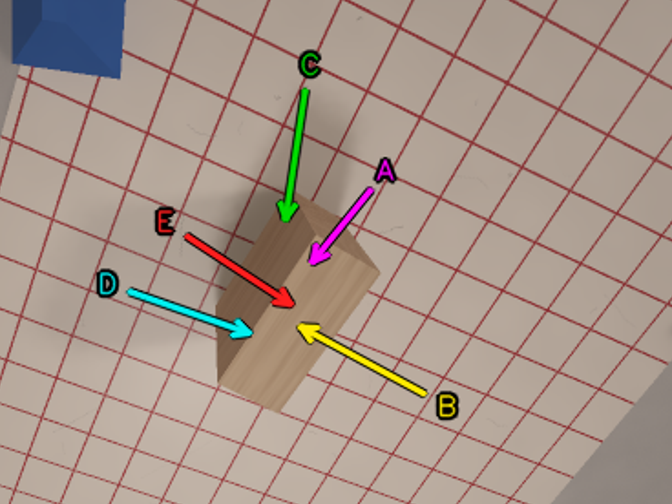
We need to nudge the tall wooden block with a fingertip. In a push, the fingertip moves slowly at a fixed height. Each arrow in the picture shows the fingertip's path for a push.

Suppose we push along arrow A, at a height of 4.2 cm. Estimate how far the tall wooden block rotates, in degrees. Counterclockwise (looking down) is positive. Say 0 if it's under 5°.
0
